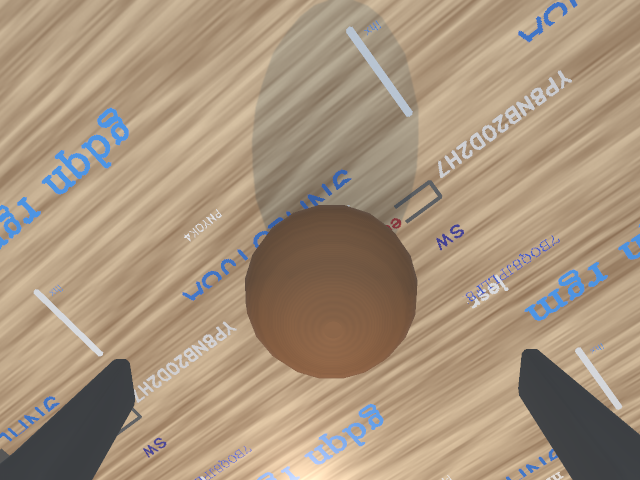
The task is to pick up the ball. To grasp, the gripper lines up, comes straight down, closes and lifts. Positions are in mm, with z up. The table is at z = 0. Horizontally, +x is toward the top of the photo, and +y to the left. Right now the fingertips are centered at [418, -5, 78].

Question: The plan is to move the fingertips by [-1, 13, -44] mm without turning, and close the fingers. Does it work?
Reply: Yes.

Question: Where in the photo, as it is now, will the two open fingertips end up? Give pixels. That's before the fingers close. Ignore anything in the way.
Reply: [139, 308] and [426, 301]
